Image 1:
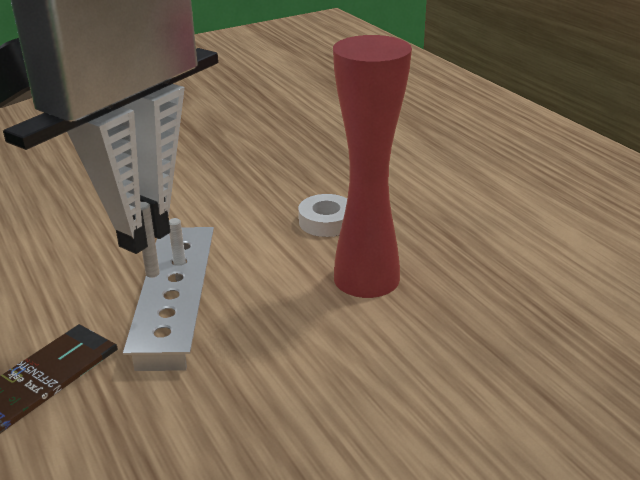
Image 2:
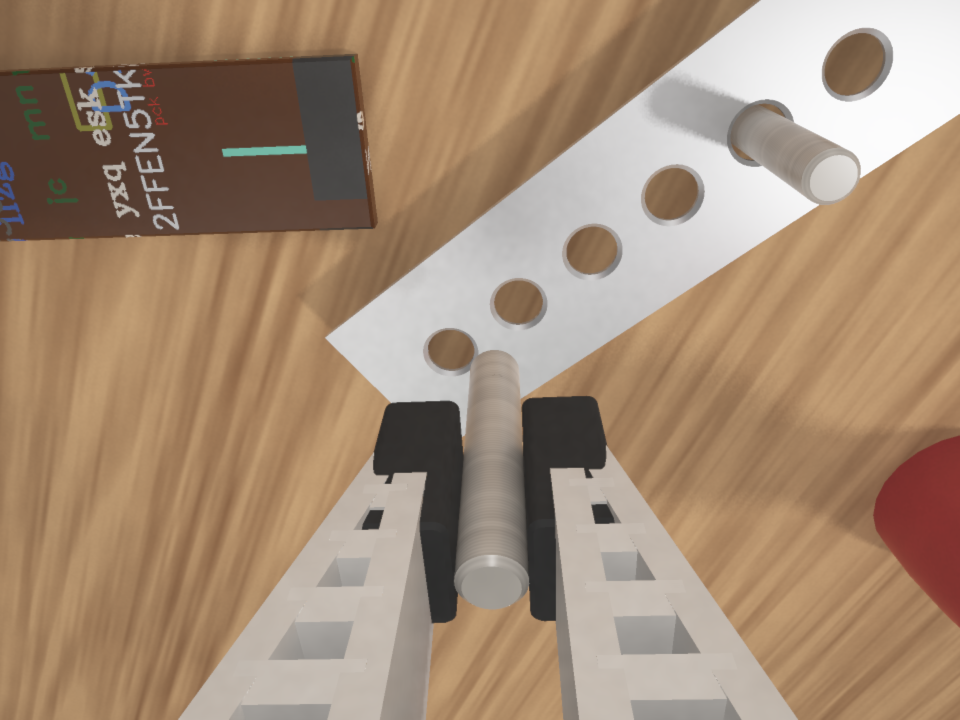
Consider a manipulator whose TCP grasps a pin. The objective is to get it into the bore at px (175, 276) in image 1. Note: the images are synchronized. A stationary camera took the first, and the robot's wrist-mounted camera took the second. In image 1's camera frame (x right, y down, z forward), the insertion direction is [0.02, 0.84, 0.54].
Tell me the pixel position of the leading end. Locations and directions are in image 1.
(152, 274)

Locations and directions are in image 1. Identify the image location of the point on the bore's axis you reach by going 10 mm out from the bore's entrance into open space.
(173, 262)

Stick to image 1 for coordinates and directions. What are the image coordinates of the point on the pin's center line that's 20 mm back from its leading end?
(147, 242)

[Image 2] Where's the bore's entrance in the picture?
(672, 195)

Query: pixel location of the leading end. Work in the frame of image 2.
(494, 368)

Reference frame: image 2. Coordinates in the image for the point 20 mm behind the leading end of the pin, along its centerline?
(493, 450)

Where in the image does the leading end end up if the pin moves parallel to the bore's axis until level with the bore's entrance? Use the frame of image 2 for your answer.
(495, 296)

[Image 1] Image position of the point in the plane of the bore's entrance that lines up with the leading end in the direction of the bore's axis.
(159, 314)

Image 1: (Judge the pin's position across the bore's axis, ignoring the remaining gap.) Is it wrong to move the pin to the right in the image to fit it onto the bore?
No

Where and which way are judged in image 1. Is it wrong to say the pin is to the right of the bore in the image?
Yes

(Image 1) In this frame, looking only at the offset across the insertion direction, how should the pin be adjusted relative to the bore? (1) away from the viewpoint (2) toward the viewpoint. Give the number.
1

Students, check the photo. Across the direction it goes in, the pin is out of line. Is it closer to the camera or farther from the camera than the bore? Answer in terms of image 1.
Closer
